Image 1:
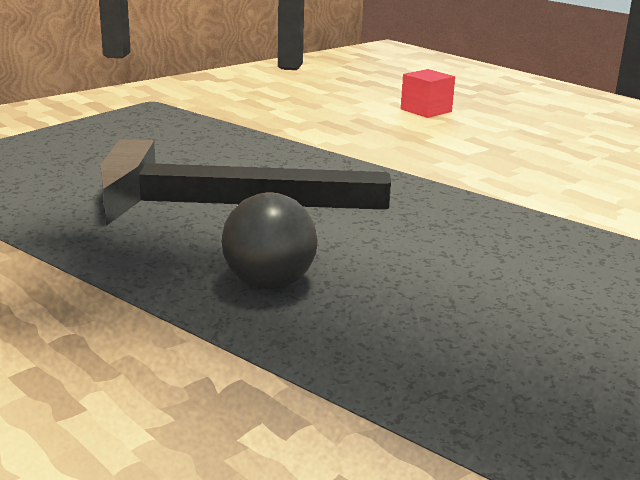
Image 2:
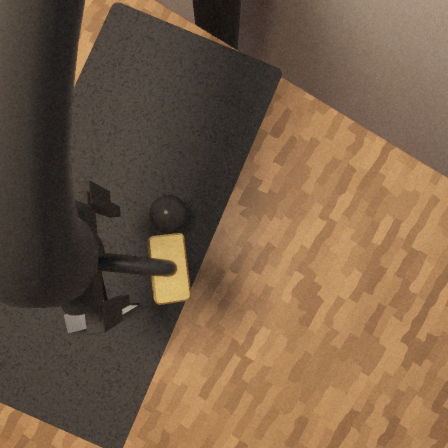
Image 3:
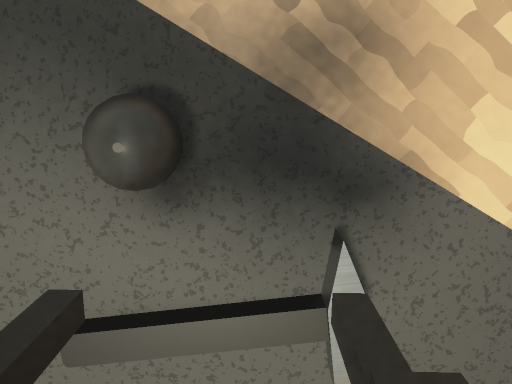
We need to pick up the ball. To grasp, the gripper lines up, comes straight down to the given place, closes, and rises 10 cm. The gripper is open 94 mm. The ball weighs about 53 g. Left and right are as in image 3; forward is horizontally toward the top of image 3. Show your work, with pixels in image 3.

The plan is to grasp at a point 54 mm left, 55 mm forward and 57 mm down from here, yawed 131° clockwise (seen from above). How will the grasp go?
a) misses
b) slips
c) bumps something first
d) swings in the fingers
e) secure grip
Open fingertips: (55, 213) and (171, 72)
Their height above the table: 59 mm
Way in: clear.
Between the pads: nothing. They close 3 mm short of it.
Answer: a
